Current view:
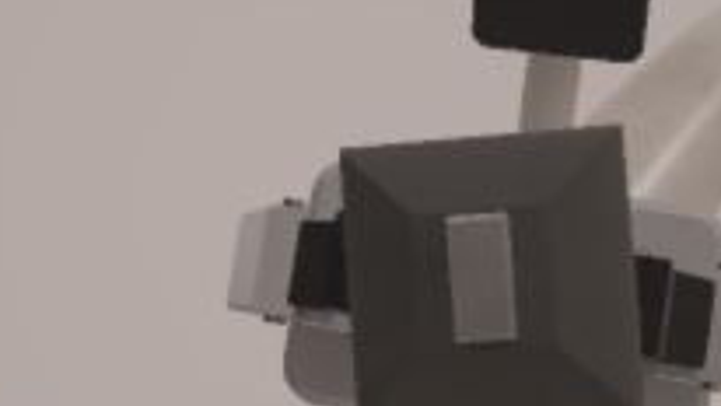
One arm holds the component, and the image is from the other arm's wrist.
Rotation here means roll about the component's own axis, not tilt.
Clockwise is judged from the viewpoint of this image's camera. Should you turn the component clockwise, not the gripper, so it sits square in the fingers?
Yes

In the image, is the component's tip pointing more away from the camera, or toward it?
Toward
